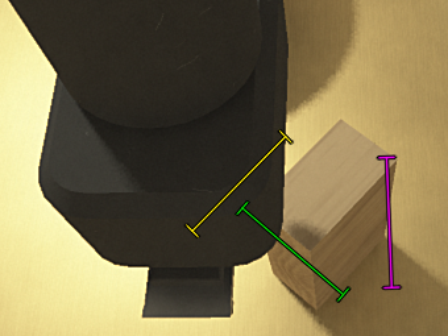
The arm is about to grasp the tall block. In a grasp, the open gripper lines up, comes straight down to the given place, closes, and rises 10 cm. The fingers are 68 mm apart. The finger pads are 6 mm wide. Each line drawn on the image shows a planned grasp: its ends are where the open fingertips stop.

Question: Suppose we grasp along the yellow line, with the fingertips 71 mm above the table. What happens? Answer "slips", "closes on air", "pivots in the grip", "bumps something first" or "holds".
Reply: closes on air
